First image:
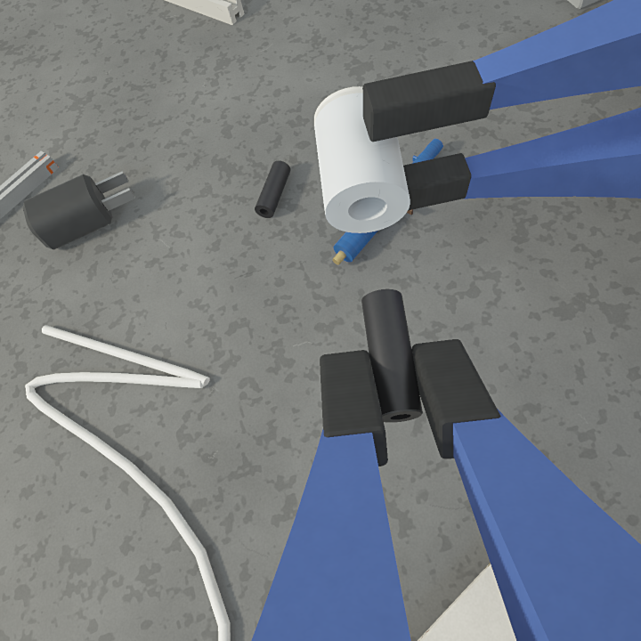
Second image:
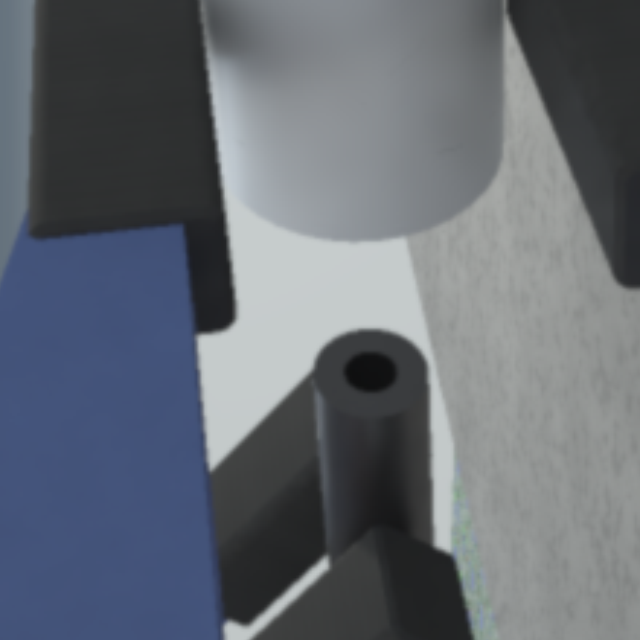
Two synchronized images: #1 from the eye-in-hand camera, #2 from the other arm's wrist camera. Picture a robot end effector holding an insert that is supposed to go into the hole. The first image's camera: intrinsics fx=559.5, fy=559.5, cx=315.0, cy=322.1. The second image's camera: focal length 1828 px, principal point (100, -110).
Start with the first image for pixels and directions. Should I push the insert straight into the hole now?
Yes. It's lined up and straight, so guide it straight in.
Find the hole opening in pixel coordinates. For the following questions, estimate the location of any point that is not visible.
(367, 209)
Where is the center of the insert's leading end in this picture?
(381, 298)
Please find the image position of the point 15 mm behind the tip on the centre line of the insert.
(391, 359)
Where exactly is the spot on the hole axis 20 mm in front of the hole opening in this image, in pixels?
(378, 279)
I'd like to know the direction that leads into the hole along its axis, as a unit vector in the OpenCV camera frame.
[-0.09, -0.91, 0.41]
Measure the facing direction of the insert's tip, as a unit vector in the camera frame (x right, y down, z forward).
[-0.09, -0.91, 0.41]
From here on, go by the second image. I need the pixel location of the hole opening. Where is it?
(357, 140)
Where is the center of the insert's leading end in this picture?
(370, 371)
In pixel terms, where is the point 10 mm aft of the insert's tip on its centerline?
(375, 452)
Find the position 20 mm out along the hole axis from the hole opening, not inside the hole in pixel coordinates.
(368, 328)
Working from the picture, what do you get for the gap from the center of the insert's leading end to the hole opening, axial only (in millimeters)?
25.1
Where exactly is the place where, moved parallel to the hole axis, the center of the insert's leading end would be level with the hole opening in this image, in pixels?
(357, 140)
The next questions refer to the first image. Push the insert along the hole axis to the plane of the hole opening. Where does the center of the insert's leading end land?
(367, 209)
